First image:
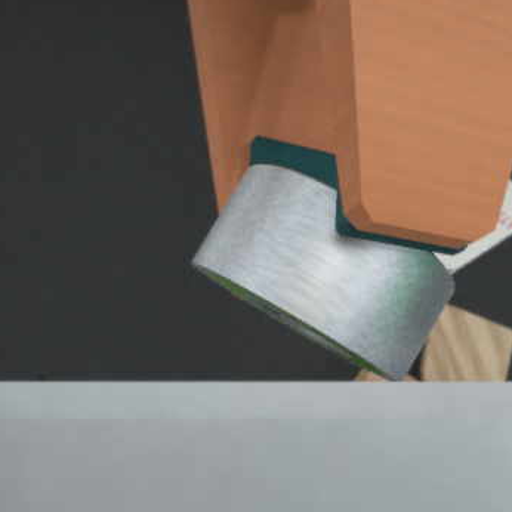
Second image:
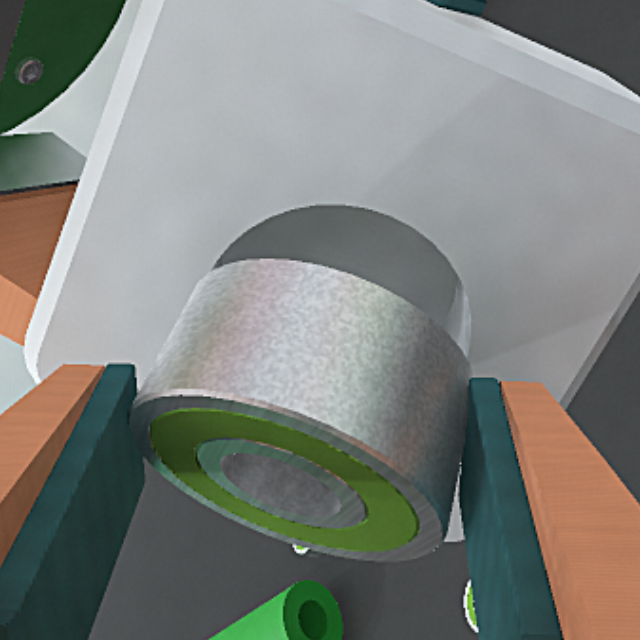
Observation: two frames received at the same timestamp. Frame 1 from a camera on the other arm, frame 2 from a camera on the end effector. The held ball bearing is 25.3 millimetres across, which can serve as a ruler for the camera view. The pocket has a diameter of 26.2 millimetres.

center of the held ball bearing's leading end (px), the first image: (295, 324)
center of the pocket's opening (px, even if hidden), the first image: (311, 392)
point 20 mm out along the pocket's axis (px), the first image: (311, 212)
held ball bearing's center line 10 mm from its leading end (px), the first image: (342, 244)
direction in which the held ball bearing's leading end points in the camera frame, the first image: [-0.50, 0.86, -0.05]
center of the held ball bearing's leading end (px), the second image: (326, 354)
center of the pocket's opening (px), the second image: (333, 331)
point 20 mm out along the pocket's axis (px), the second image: (320, 484)
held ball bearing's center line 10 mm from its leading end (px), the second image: (286, 467)
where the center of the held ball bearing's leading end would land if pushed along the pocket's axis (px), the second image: (330, 312)
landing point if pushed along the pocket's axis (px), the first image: (295, 392)
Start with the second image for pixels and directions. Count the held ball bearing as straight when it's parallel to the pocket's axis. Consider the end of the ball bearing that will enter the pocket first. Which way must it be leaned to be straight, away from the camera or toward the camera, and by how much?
Away from the camera, 28°
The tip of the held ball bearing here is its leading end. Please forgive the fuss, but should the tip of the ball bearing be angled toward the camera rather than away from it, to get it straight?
No
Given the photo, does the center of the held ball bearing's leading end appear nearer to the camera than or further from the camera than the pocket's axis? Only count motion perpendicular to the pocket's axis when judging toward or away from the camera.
nearer
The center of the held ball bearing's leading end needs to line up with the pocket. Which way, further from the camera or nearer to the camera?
further
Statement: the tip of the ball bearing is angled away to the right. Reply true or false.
true
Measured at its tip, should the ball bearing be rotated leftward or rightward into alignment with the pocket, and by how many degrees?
Leftward, 13°
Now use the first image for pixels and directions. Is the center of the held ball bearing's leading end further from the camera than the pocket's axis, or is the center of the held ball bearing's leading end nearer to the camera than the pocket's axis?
nearer
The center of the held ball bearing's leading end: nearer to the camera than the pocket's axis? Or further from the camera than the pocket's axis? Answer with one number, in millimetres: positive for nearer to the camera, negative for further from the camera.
1.1
